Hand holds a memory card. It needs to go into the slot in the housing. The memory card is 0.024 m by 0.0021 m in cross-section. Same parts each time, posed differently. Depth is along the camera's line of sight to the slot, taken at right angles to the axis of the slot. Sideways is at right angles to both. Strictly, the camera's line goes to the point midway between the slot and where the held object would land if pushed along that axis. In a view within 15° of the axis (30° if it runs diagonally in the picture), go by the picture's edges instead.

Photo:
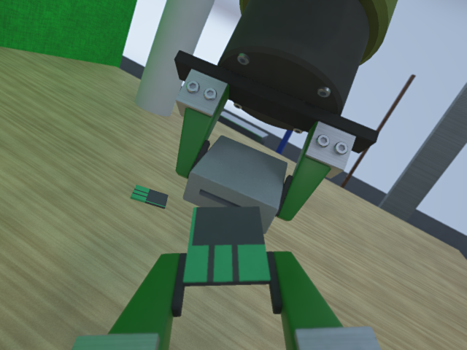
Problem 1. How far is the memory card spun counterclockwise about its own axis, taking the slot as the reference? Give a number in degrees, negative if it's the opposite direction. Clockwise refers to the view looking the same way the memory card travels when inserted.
17.6

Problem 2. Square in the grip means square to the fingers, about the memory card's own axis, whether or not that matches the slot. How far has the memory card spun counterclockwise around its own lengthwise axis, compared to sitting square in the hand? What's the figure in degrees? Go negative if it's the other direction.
0.0

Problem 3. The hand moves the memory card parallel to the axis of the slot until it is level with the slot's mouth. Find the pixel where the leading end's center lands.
(230, 200)

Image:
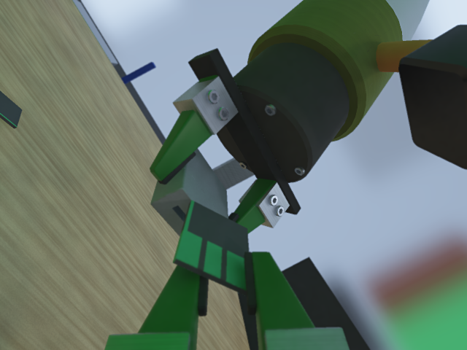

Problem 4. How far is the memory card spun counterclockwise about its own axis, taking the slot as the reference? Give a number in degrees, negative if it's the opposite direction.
30.3

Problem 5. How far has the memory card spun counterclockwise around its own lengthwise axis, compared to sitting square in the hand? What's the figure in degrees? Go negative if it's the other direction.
-31.3

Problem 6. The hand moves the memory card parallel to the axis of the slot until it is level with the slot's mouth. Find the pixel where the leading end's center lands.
(218, 212)

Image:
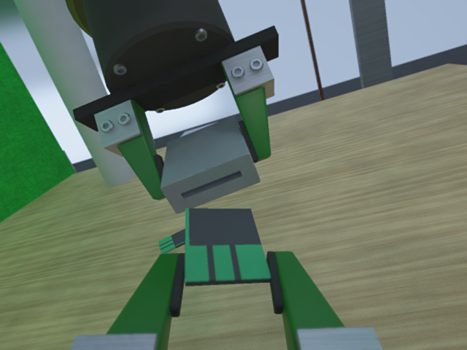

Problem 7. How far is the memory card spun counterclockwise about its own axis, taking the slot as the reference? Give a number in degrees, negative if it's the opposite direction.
-26.9

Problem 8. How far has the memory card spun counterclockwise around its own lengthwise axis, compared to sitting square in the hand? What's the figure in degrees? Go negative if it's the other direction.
-6.2

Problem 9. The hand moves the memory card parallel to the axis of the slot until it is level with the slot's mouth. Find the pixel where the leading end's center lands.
(216, 196)

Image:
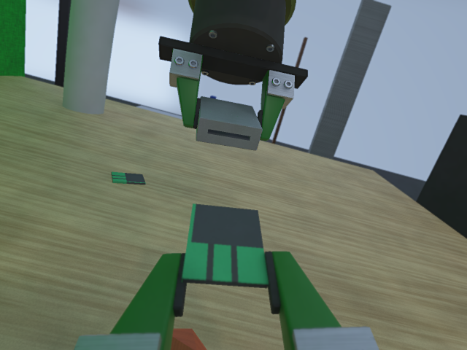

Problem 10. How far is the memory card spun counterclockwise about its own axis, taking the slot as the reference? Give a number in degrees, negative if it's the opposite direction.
3.6

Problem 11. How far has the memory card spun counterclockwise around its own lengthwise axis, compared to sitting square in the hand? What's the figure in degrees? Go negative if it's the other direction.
-8.4

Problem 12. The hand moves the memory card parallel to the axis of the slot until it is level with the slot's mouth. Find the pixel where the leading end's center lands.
(218, 134)

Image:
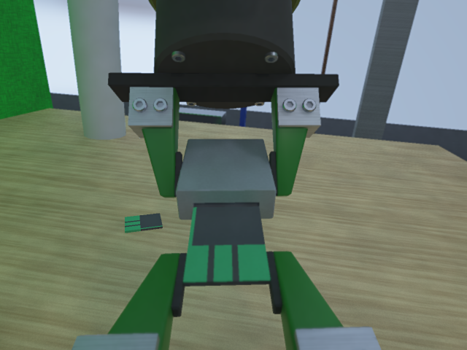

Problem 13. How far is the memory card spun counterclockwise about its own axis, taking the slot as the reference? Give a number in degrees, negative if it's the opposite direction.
0.0

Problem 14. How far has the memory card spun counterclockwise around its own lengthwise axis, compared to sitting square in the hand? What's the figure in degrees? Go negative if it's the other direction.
0.0

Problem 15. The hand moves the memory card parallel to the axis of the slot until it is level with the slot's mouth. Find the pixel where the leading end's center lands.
(226, 205)

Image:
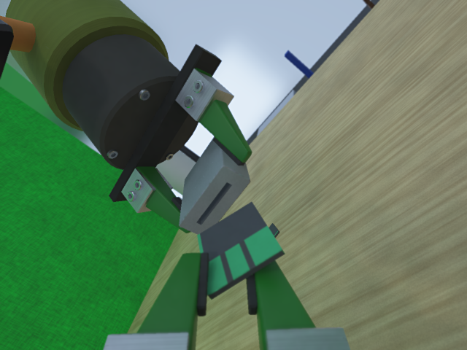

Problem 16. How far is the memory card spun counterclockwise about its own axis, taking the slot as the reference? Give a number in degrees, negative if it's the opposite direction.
-27.2

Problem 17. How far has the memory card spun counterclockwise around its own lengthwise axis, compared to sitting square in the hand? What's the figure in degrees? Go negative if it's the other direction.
29.7

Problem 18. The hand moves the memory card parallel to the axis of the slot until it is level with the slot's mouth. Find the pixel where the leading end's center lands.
(223, 195)

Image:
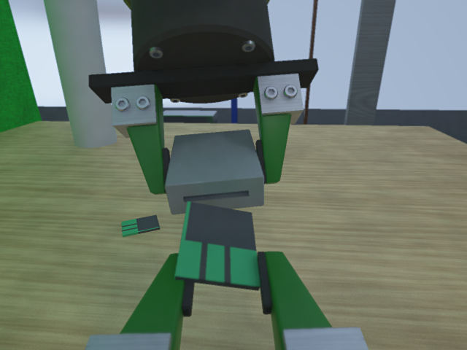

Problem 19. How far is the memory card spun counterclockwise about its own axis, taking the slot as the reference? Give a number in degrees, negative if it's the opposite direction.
-17.3

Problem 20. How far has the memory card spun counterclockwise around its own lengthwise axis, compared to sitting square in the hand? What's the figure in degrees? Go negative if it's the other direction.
-13.7

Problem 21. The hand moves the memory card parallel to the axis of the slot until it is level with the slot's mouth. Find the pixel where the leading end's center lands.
(219, 200)

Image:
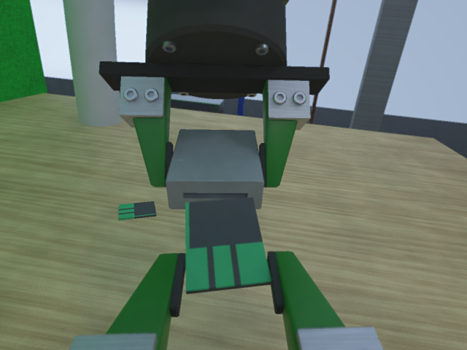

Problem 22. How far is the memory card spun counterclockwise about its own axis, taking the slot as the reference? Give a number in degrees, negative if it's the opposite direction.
1.0

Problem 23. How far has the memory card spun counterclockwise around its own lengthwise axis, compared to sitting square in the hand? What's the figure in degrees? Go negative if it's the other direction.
-0.4

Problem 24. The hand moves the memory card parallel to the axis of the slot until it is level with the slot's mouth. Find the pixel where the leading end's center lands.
(219, 190)
